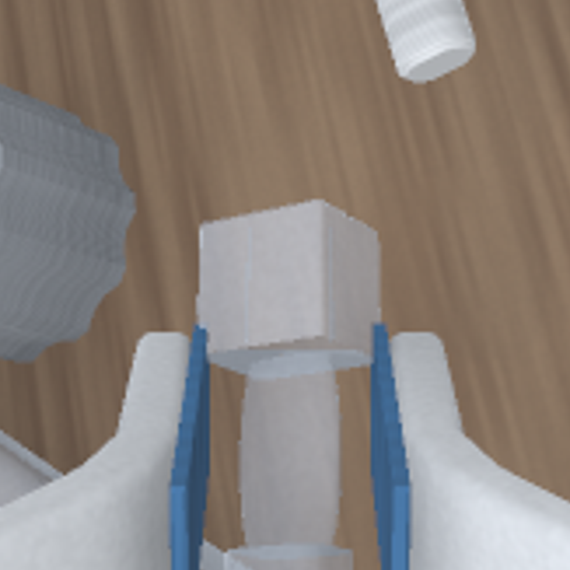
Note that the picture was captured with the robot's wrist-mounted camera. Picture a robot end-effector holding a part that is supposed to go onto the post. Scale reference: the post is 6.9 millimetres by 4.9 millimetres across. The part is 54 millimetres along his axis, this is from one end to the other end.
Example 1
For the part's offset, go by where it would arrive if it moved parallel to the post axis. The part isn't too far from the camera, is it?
Yes, it is.
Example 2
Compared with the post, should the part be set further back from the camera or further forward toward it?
Further forward
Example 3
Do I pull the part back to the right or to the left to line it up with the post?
right
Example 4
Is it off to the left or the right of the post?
left
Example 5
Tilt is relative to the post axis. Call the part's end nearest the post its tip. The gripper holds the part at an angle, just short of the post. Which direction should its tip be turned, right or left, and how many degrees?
Left, 13 degrees
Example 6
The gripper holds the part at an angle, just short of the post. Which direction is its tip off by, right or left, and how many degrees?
Right, 13 degrees
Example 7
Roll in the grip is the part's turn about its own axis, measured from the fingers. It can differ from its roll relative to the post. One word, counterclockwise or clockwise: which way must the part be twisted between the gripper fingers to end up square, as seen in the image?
clockwise
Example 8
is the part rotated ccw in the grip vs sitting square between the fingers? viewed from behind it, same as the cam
yes
